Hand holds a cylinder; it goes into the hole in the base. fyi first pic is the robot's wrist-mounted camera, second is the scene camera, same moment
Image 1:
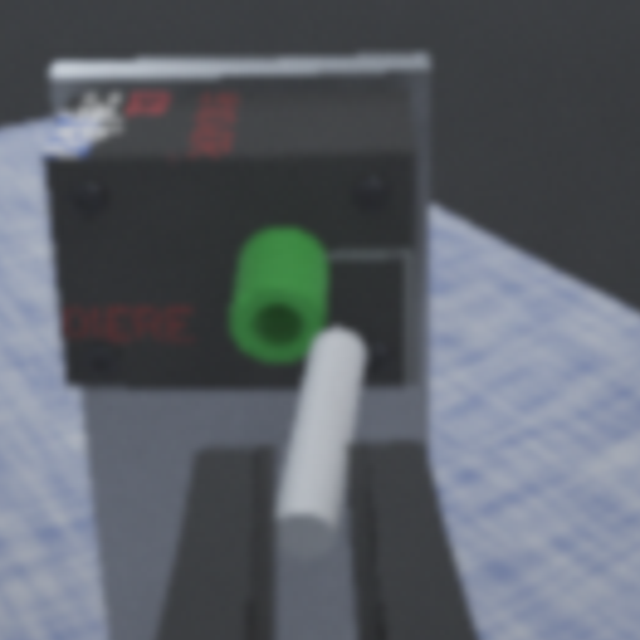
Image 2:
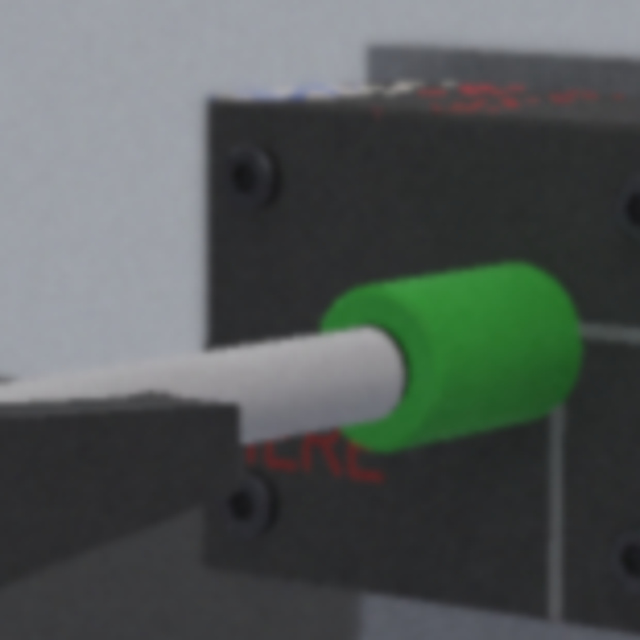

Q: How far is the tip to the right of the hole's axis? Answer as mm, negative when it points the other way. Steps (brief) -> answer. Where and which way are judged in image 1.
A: Tip at x=338, y=352, hole at x=277, y=325
Gap along the axis ≈ 8.5 mm
Pushed straight in, it lands at x=338, y=313
Its miss has a component of 59.9 px to the right
Scale that way ≈ 8.88 px/mm
Offset = 59.9 / 8.88 = 6.7 mm
=> +6.7

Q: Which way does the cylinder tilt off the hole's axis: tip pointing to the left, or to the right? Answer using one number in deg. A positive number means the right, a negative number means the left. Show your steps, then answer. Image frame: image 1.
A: Tip at x=338, y=352
30 mm back along its center line: x=306, y=519
If it were straight, that would be at x=335, y=518
The difference has a component of 29.2 px to the left
At about 11.27 px/mm, that's 29.2 / 11.27 = 2.6 mm
Its rear end leans asin(2.6 / 30) = 5° that way, so its tip points to the right
=> +5

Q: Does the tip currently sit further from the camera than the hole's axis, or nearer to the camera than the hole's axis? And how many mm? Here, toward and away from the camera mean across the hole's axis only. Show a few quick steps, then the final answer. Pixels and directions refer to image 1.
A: Image 1: tip at x=338, y=352, hole at x=277, y=325
Image 2: tip at x=369, y=374, hole at x=374, y=369
Let g be the gap along the axis, d the offset away from image 1's camera, and s the offset to the right in image 1
s ≈ 6.7 mm
In image 1 it looks 2.5 mm out along the axis: 0.51 g + 0.86 d - 0.03 s = 2.5
In image 2 it looks 0.2 mm across the axis (down is positive): 0.96 d + 0.3 s = 0.2
Solving: g = 8.5 mm, d = -1.9 mm
=> nearer, 1.9 mm
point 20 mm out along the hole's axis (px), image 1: x=269, y=421
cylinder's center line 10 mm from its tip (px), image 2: x=245, y=394
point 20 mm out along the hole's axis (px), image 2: x=150, y=411
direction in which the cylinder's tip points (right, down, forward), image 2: [0.56, -0.02, 0.83]
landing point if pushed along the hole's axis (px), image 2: x=458, y=357

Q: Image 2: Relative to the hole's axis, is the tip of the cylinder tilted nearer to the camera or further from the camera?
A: nearer
